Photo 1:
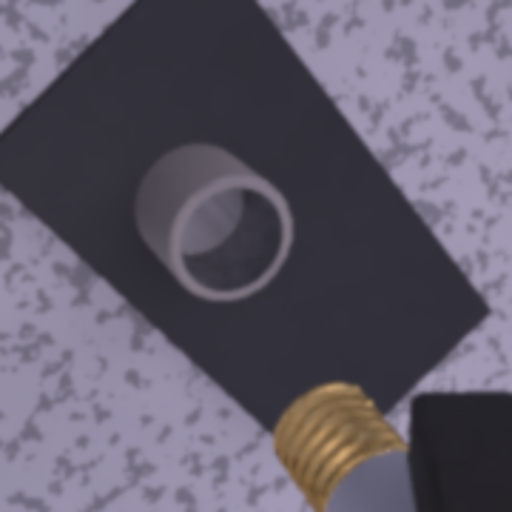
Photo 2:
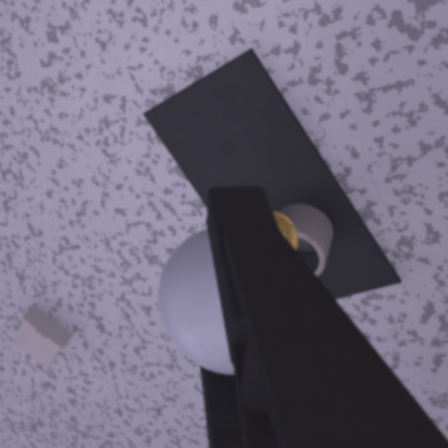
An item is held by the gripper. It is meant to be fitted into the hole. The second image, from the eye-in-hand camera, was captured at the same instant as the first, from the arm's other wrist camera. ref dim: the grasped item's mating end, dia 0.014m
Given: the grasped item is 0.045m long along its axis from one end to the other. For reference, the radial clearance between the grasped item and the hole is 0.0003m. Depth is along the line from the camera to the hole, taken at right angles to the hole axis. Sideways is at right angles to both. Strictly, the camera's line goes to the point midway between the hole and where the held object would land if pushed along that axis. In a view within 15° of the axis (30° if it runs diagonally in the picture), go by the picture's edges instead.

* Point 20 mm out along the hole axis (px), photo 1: (297, 301)
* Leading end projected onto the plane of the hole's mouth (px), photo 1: (261, 360)
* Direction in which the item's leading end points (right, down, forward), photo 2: [0.49, -0.27, 0.83]
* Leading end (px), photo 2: (270, 234)

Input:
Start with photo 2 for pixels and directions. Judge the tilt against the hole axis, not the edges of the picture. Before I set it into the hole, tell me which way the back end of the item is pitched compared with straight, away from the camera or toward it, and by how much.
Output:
Toward the camera by 8°
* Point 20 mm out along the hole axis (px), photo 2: (276, 301)

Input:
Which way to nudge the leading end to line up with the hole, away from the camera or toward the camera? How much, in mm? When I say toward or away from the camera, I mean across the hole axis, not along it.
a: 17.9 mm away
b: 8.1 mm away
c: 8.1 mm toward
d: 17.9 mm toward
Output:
a

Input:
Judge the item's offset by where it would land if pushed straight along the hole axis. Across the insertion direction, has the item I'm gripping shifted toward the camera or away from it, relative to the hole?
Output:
It has shifted toward the camera.
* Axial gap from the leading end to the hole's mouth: 18.4 mm
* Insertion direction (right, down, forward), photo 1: [-0.38, -0.41, 0.83]

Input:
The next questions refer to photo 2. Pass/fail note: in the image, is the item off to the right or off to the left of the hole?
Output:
Off to the left
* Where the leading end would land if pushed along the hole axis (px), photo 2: (286, 198)
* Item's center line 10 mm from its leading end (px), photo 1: (359, 475)

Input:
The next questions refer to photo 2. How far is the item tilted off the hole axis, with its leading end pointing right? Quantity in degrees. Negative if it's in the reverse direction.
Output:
5
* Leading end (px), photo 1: (319, 425)
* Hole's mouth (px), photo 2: (292, 257)
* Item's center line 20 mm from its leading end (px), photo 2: (245, 272)
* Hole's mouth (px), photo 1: (232, 240)

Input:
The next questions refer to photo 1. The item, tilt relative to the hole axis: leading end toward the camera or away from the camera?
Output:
Toward
